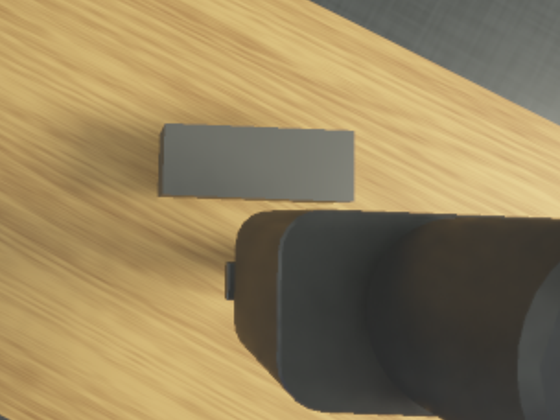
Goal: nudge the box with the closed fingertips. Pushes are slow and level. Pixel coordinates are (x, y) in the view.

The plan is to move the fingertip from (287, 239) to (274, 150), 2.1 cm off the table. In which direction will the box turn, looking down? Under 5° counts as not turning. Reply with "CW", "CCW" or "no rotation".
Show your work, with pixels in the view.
In the view, it goes mostly up.
The center of mass is at (250, 165).
The push's line passes right of the center of mass.
Pushing up, right of the center of mass, turns it counterclockwise.
Answer: CCW
